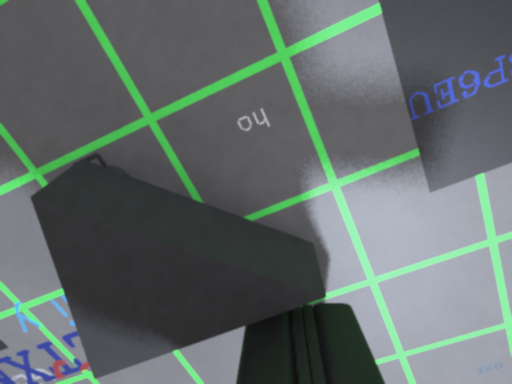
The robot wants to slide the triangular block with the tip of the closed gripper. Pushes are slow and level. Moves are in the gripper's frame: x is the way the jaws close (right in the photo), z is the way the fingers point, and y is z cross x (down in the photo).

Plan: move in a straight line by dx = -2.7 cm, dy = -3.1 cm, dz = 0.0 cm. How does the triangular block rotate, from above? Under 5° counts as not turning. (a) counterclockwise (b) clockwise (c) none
a

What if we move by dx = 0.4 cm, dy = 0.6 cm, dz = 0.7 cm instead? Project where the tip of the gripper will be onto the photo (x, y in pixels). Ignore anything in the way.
(309, 332)

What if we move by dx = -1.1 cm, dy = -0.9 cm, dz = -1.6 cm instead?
(254, 367)
